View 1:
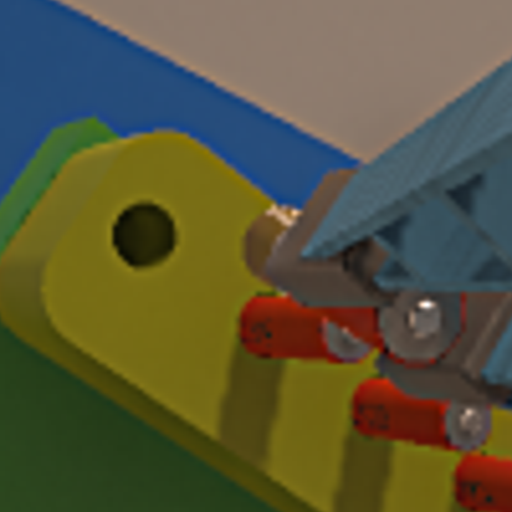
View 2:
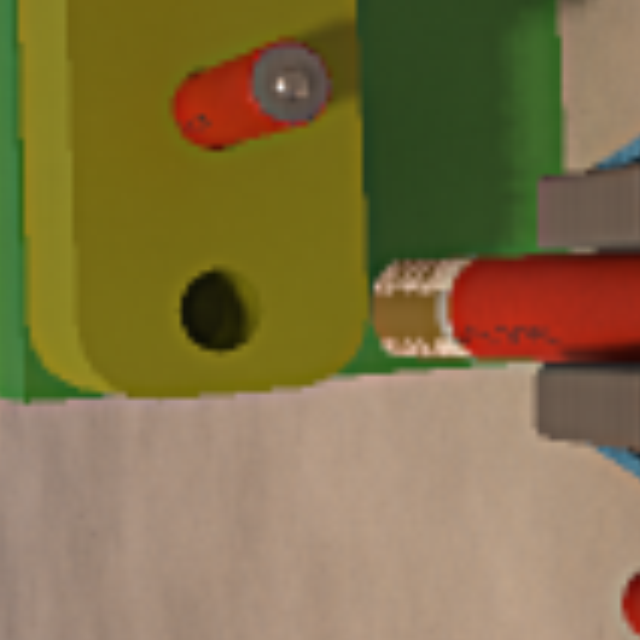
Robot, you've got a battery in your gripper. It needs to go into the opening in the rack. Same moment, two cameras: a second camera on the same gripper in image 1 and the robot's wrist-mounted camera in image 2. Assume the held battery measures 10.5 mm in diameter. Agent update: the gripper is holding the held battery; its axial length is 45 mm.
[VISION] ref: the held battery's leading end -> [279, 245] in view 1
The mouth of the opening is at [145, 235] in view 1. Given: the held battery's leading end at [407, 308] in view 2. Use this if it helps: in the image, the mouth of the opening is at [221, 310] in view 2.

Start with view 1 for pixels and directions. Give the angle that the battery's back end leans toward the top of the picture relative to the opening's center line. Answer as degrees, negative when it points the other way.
-10
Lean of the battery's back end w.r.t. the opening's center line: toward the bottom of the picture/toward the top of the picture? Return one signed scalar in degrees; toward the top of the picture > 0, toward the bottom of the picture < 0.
-10
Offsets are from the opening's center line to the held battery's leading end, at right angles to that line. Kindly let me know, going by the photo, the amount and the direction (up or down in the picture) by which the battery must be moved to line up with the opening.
Up, 3 mm
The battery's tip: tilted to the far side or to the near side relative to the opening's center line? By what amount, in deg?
9° to the far side
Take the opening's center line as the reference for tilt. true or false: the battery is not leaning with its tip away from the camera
false
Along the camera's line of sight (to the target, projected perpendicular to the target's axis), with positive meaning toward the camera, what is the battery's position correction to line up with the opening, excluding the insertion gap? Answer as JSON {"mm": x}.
{"mm": -2}
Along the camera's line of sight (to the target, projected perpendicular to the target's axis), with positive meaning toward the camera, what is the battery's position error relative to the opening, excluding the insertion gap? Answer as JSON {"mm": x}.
{"mm": 2}
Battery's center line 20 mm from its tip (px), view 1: [335, 273]
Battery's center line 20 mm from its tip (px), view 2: [534, 307]
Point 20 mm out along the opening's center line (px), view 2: [273, 310]
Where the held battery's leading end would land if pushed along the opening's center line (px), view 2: [247, 308]
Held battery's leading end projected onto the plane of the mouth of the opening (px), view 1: [133, 254]
